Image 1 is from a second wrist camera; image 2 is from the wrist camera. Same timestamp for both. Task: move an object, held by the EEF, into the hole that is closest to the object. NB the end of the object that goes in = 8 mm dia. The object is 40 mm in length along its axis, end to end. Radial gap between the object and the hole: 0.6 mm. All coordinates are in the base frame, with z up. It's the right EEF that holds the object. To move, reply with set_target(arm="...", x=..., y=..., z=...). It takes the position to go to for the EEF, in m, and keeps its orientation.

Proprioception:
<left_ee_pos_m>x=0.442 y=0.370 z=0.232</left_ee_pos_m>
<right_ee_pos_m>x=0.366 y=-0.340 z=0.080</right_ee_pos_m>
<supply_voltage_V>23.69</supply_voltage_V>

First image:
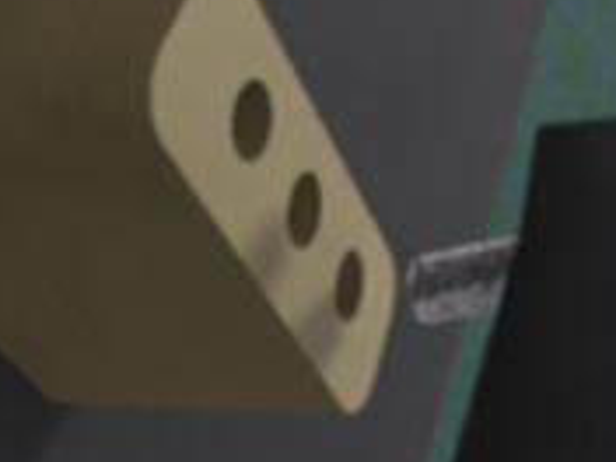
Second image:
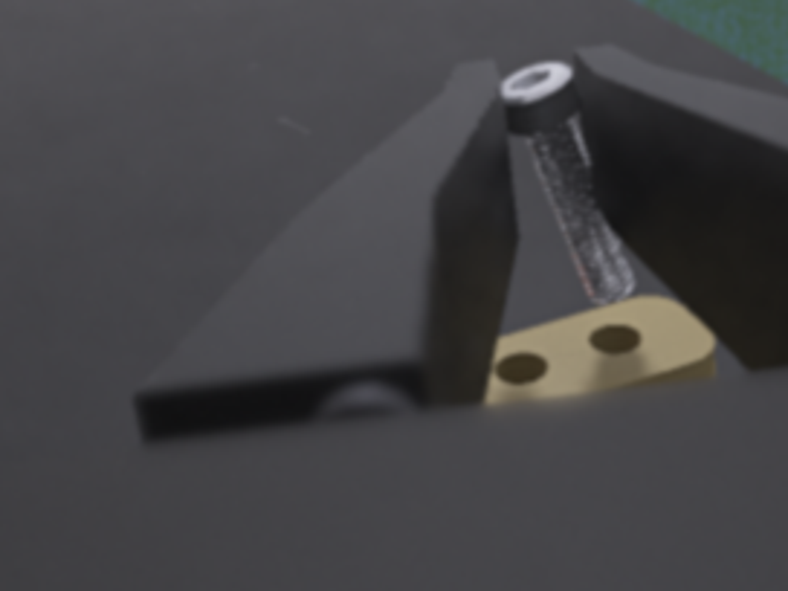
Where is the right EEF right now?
x=0.366 y=-0.340 z=0.080

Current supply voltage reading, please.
23.69 V
